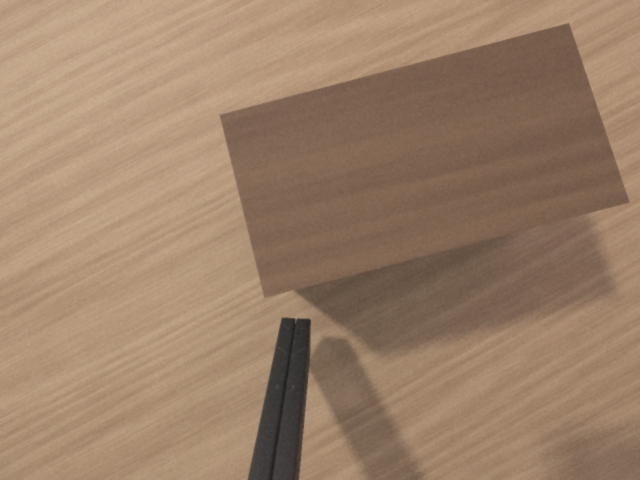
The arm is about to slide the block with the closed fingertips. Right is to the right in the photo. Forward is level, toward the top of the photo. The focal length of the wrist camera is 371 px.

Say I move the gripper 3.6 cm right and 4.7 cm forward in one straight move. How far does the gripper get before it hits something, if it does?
About 1.5 cm

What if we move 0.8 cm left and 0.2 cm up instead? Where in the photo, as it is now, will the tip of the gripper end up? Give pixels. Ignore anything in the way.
[271, 337]

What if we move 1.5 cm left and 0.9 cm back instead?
[252, 363]

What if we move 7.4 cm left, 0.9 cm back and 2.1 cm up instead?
[28, 380]

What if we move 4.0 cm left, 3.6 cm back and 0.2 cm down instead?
[177, 443]
